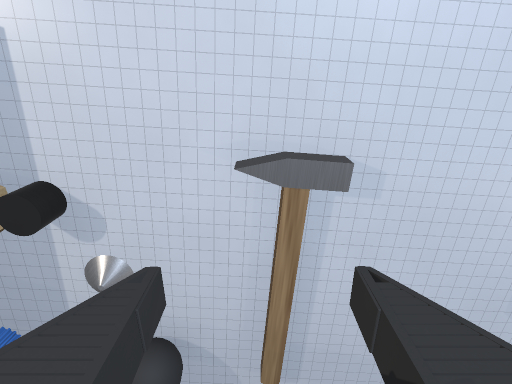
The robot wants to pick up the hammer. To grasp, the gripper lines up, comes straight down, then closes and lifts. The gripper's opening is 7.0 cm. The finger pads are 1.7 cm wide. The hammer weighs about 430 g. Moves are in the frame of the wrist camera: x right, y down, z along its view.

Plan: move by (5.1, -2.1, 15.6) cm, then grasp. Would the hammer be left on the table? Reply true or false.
false
